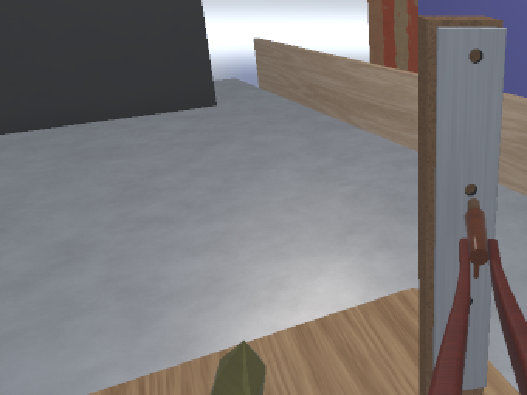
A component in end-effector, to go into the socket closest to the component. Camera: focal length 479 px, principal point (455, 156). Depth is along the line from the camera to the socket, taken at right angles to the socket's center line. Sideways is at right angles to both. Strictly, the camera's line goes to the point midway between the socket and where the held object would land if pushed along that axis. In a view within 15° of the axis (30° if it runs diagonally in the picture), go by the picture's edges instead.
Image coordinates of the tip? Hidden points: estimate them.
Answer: (473, 203)
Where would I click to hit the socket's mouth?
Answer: (471, 190)
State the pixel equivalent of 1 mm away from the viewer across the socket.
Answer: 2.0
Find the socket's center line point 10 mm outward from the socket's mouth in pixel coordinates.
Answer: (476, 199)
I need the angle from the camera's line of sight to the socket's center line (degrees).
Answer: 27.5°
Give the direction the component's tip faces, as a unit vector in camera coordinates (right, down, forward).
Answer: [-0.01, -0.35, 0.94]
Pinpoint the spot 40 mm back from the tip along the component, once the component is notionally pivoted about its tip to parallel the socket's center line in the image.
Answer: (501, 251)
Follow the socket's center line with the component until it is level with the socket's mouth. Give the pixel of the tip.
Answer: (468, 195)
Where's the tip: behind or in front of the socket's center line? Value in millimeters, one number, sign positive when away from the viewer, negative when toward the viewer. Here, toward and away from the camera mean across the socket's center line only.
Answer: 1.8
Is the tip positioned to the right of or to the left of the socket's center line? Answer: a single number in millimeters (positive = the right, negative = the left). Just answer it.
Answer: -2.1
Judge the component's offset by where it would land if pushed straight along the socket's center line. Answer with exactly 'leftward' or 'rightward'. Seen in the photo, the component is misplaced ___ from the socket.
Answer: leftward
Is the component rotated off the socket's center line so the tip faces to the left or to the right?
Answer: right
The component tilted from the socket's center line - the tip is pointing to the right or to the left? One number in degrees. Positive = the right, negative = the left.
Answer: 10.7
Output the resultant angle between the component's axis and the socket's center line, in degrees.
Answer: 11.7°
